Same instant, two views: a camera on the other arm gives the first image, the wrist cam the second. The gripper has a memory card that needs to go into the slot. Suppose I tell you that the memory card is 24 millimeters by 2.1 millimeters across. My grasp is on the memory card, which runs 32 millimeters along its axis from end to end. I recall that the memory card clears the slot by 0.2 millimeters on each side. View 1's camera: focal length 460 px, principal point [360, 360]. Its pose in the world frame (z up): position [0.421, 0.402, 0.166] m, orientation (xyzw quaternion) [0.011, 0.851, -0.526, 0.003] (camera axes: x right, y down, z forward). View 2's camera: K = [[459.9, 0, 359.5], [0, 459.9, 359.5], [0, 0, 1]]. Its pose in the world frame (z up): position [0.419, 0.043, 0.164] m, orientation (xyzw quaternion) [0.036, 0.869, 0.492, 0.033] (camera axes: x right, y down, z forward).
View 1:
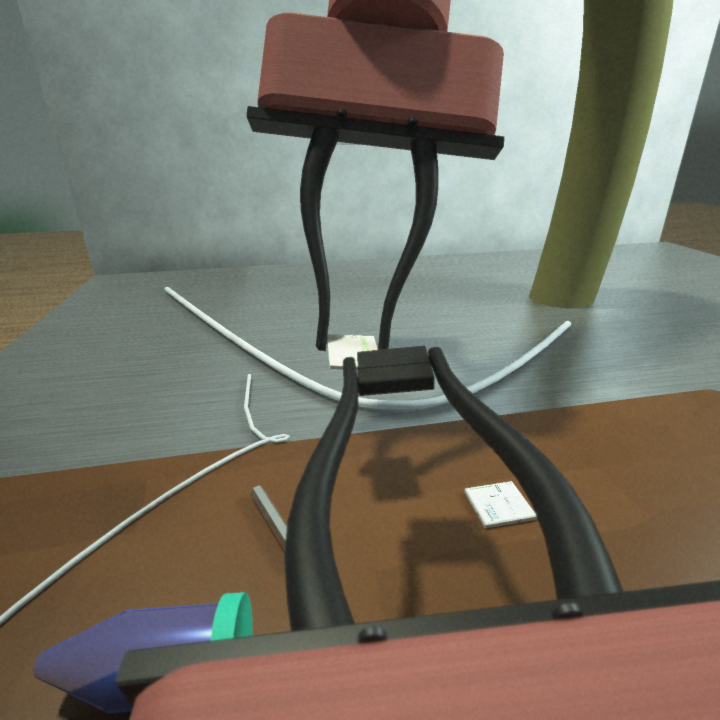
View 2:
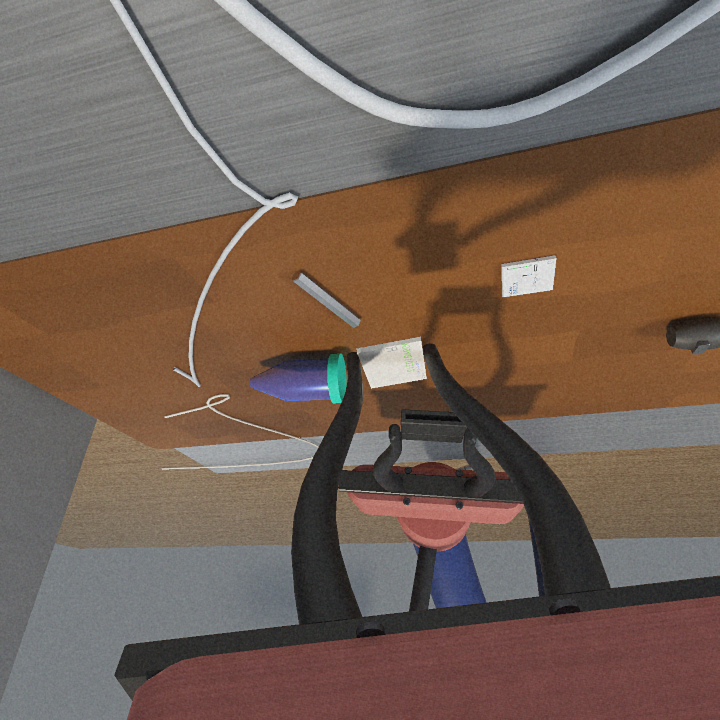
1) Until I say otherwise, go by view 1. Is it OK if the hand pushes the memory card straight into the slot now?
Not yet. Swing the memory card's back end 5° right, pivoting on its leading end. Twist it 11° clockwise, as seen from its back end. Move the memory card 15.6 mm right and 11.5 mm toward the camera. Then push it straight in.
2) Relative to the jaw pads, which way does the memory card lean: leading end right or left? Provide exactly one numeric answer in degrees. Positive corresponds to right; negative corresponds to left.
8
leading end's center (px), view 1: [356, 368]
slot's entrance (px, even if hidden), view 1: [391, 354]
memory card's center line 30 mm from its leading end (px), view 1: [350, 338]
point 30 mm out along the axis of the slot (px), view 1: [386, 323]
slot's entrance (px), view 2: [433, 417]
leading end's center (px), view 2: [398, 381]
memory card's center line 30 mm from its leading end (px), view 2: [389, 347]
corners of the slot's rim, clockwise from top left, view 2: [405, 413], [462, 416], [462, 421], [405, 418]
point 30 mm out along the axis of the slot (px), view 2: [437, 389]
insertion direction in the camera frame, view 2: [0.10, 0.46, 0.88]
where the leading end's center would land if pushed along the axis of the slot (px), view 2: [399, 391]
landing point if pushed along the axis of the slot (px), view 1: [356, 381]
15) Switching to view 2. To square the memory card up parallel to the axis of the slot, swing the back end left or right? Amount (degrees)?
right, 5°
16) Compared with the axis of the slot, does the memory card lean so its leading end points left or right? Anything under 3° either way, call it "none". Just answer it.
right
